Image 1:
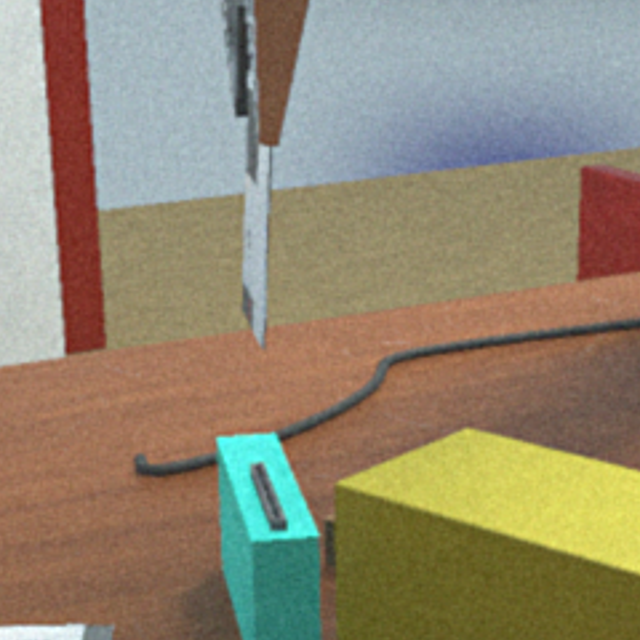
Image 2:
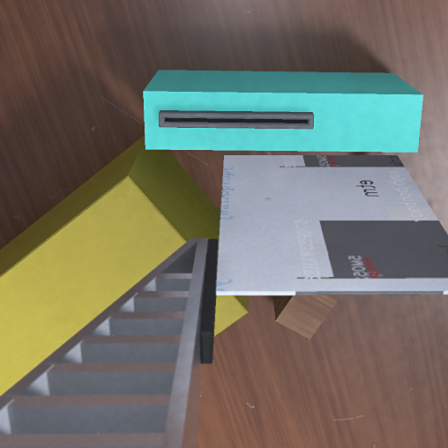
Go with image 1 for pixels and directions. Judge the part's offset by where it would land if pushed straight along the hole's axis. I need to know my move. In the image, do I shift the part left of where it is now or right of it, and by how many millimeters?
Right of it, 3.2 mm
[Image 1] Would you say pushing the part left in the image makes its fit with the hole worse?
Yes
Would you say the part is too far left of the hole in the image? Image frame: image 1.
Yes
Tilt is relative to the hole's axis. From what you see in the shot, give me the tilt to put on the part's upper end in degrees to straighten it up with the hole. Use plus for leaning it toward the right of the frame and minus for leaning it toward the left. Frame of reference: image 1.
-4°
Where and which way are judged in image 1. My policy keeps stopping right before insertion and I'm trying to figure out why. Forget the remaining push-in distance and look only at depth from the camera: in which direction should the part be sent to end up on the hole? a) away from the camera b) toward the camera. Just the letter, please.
b
